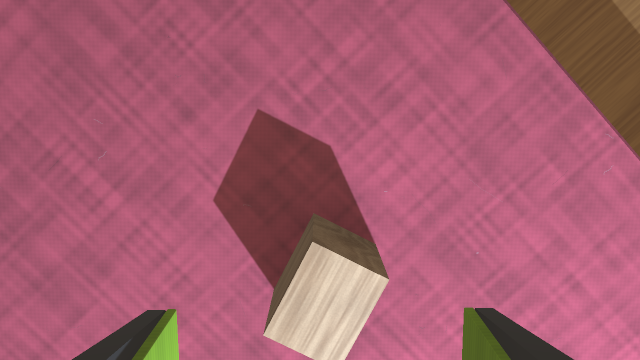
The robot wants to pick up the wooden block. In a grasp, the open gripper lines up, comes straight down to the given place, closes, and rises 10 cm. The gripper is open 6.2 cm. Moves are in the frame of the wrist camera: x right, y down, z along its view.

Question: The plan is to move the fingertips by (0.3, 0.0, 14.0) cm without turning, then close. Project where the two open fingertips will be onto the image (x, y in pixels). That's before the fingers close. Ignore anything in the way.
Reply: (263, 253) and (389, 253)

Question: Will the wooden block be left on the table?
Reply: No.
